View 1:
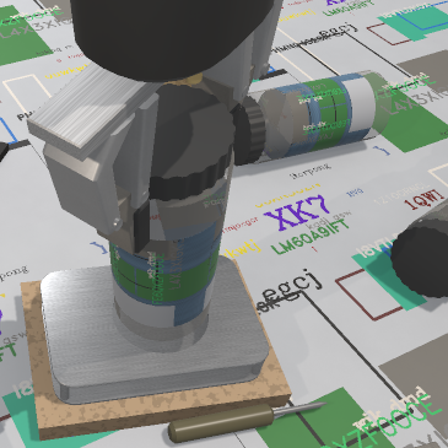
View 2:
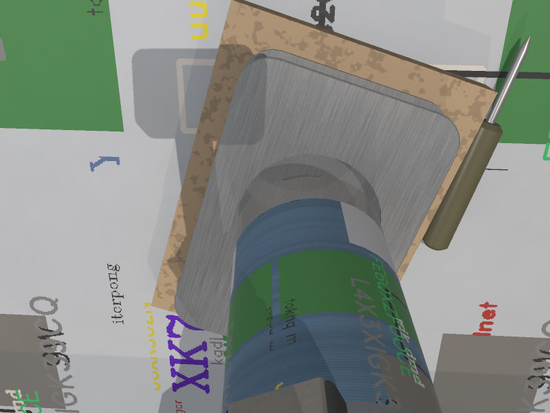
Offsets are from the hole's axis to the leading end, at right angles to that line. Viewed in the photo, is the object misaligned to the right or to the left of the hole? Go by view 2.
Left

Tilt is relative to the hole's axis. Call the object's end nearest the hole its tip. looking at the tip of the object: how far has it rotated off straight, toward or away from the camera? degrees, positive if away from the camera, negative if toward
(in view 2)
-9°

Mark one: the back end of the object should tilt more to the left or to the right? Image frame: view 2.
left
